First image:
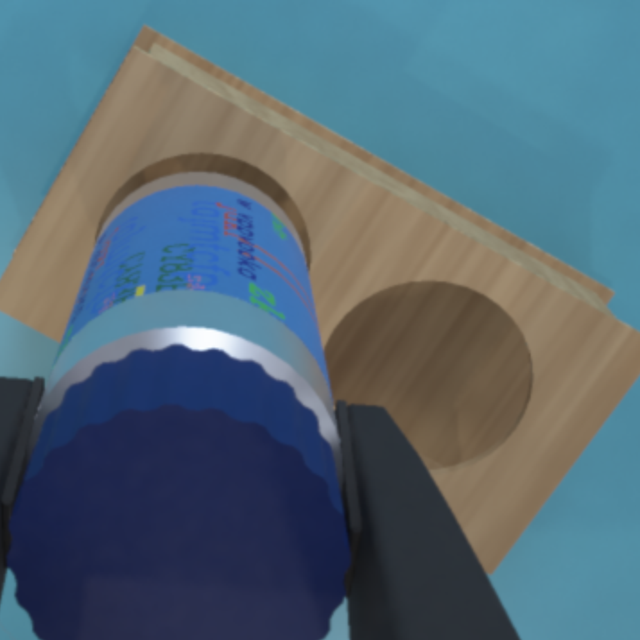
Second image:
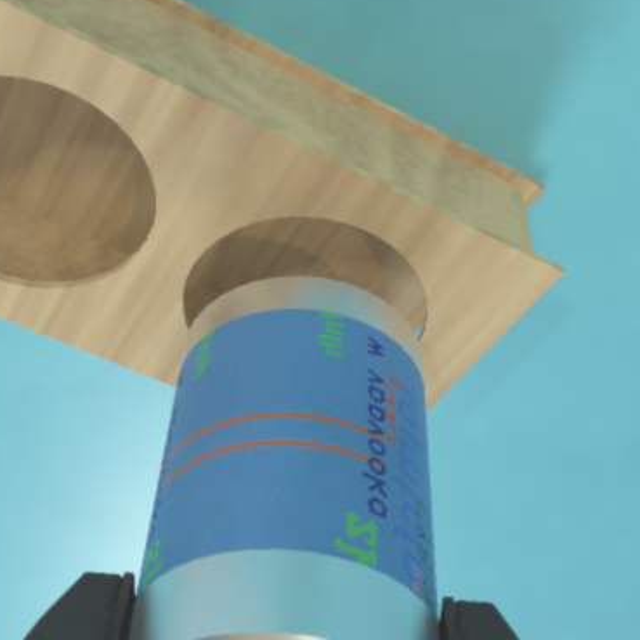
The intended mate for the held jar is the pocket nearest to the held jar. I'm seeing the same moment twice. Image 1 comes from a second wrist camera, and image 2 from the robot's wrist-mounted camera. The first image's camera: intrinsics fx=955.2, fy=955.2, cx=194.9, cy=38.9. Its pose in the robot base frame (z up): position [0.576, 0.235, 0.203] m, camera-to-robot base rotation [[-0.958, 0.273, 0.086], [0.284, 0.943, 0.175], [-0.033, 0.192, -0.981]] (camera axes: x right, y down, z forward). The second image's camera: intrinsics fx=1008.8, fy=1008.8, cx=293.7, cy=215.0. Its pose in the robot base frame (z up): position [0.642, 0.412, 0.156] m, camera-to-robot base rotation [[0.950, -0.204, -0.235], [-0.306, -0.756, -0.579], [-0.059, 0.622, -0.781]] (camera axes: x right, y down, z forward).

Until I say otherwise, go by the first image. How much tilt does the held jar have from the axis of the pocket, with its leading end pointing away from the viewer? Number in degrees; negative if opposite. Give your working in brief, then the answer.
If it were straight, the held jar would be seen about 25° from end-on
It's seen about 25° from end-on
Its back end leans 25 - 25 = 0°
Answer: 0
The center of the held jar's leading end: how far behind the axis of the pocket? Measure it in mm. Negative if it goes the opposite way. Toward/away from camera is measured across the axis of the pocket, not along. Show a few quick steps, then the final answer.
The first image: leading end at [199, 269], pocket at [201, 256]
The second image: leading end at [303, 355], pocket at [304, 312]
Let g be the gap along the axis, d the offset away from the first image's camera, and s the offset to the right in the first image
s ≈ -0.4 mm
In the first image it looks 2.2 mm out along the axis: 0.41 g + 0.91 d = 2.2
In the second image it looks 6.7 mm out along the axis: 0.7 g - 0.72 d + 0.01 s = 6.7
Solving: g = 8.2 mm, d = -1.3 mm
Answer: -1.3
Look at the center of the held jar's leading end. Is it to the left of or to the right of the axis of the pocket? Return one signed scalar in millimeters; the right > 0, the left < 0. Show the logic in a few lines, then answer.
Leading end at [199, 269], pocket at [201, 256]
Gap along the axis ≈ 8.4 mm
Pushed straight in, it lands at [200, 250]
Its miss has a component of 2.0 px to the left
Scale that way ≈ 5.42 px/mm
Offset = 2.0 / 5.42 = 0.4 mm
Answer: -0.4
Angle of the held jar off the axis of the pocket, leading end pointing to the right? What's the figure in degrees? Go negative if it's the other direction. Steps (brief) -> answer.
Leading end at [199, 269]
50 mm back along its center line: [186, 440]
If it were straight, that would be at [187, 441]
The difference has a component of 1.1 px to the left
At about 8.04 px/mm, that's 1.1 / 8.04 = 0.1 mm
Its back end leans asin(0.1 / 50) = 0° that way
Answer: 0
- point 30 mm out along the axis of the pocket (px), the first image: [196, 337]
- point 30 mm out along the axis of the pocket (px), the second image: [293, 461]
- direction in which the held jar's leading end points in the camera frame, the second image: [0.06, -0.62, 0.78]
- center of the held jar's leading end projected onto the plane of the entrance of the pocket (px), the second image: [306, 318]
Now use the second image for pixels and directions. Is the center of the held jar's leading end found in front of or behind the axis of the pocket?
behind
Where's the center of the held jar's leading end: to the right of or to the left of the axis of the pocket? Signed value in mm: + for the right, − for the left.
0.4
